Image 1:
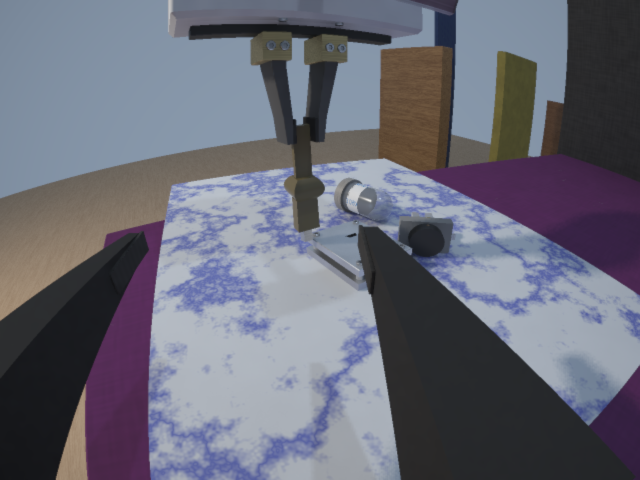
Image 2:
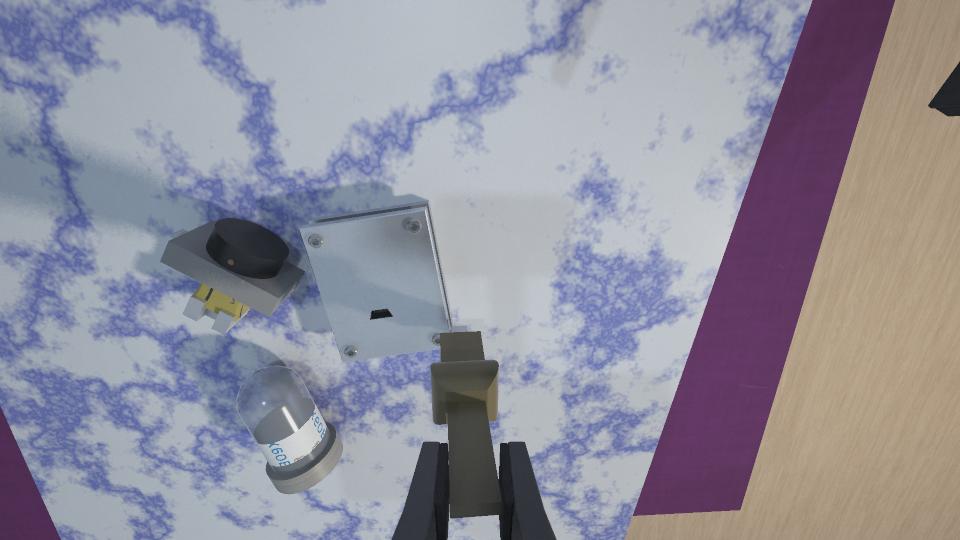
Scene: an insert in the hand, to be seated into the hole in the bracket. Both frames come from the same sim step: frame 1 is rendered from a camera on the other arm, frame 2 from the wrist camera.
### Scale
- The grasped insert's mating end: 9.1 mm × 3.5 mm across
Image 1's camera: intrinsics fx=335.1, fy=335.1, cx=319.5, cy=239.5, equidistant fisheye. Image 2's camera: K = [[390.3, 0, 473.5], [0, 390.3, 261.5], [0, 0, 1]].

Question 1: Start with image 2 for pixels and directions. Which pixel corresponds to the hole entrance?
(380, 313)

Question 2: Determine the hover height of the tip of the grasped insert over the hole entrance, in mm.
0.4 mm

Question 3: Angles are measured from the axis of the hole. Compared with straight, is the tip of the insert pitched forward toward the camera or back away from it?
The tip is pitched back away from the camera.

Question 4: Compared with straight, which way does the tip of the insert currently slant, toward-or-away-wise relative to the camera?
Away from the camera

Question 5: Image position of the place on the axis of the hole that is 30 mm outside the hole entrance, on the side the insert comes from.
(363, 357)

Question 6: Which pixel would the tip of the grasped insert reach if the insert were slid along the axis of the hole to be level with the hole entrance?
(459, 328)

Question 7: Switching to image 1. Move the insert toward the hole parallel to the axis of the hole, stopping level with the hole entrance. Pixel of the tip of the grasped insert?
(307, 240)

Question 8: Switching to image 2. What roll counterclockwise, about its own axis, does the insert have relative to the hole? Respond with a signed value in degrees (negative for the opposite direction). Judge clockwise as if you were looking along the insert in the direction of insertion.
-8

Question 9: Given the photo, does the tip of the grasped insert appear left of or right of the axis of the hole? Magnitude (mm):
right, 33.4 mm

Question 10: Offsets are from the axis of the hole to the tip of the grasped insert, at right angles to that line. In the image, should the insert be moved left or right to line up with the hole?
Left

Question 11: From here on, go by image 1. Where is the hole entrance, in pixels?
(352, 235)

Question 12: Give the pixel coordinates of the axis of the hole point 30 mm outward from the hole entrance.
(353, 197)

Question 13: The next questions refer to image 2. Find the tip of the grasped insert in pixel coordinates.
(459, 329)

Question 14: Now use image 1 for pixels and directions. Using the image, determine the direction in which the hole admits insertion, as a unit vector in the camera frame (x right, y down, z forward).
[0.02, 0.89, 0.45]

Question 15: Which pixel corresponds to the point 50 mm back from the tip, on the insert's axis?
(303, 174)

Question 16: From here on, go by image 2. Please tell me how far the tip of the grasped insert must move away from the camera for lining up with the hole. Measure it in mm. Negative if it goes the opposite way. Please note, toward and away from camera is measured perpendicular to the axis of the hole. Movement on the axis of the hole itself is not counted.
-0.2

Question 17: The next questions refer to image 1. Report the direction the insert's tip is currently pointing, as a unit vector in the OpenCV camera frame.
[0.04, 0.85, 0.52]

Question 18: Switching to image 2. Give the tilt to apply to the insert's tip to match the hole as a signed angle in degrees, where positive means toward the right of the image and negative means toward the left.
+3°

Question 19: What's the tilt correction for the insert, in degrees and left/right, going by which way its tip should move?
3° right

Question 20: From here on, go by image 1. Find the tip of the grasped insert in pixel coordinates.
(307, 240)

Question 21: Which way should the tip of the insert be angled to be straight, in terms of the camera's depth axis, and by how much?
Toward the camera, 4°

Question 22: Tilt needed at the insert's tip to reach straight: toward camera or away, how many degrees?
Toward, 4°
